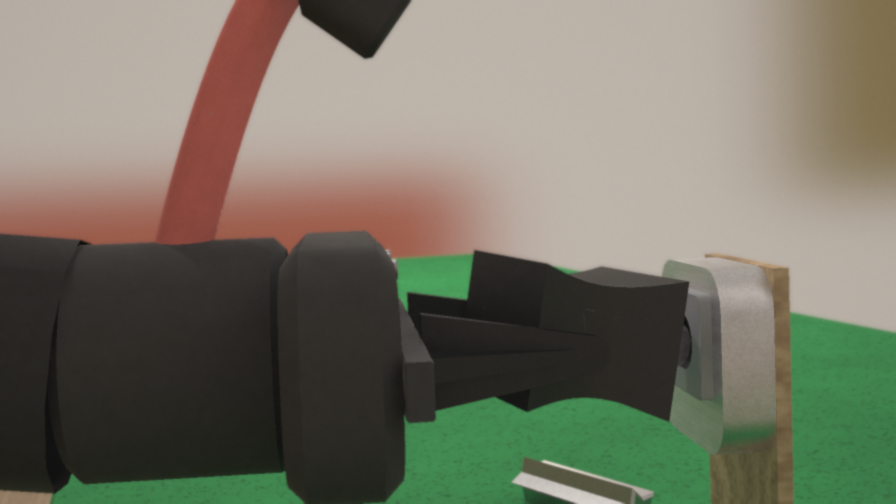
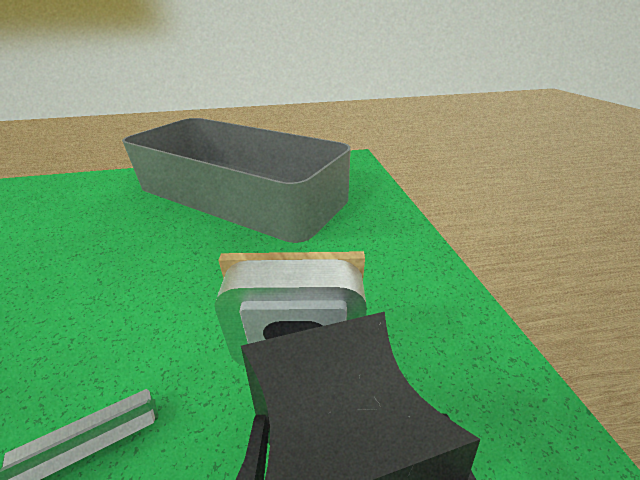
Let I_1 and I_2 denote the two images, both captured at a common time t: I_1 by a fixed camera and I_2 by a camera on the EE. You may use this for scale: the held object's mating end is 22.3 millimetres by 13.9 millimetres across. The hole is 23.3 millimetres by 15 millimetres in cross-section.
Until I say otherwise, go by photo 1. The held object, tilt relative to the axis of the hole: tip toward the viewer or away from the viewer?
Away
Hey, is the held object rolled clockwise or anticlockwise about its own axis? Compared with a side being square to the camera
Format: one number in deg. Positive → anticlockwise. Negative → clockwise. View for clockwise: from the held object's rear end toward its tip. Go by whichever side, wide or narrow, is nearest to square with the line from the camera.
-5
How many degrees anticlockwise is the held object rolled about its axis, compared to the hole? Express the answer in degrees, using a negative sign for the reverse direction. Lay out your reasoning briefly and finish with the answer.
Across its tip, its midline runs from (667, 364) to (673, 321)
Matched to the hole, that would run from (667, 364) to (673, 321)
So it's rolled about 0°
Answer: 0
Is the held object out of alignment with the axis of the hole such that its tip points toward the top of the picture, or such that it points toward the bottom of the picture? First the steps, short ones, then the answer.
Tip at (670, 342)
20 mm back along its center line: (606, 336)
If it were straight, that would be at (597, 346)
The difference has a component of 10.1 px toward the top of the picture
At about 3.8 px/mm, that's 10.1 / 3.8 = 2.7 mm
Its rear end leans asin(2.7 / 20) = 8° that way, so its tip points toward the bottom of the picture
Answer: Down
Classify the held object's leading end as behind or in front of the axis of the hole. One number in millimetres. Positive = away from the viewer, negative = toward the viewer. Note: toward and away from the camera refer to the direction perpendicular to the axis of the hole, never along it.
-5.3
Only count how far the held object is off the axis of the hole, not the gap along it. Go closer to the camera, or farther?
Farther.
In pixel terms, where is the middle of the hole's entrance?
(678, 338)
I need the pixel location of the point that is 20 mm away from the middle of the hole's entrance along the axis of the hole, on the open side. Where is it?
(606, 342)
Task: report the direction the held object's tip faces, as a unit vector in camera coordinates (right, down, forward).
[0.92, 0.12, 0.38]
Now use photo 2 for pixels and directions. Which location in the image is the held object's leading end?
(310, 343)
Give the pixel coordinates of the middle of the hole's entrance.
(295, 334)
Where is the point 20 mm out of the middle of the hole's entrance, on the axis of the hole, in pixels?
(290, 389)
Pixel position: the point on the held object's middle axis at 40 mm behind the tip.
(353, 466)
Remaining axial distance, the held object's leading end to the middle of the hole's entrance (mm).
3.9 mm
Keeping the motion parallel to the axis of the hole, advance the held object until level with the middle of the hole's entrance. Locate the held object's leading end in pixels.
(310, 334)
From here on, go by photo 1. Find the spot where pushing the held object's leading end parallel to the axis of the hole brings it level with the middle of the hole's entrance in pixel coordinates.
(684, 342)
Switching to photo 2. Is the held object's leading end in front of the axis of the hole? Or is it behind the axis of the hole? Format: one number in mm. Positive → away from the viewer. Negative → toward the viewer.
-0.4
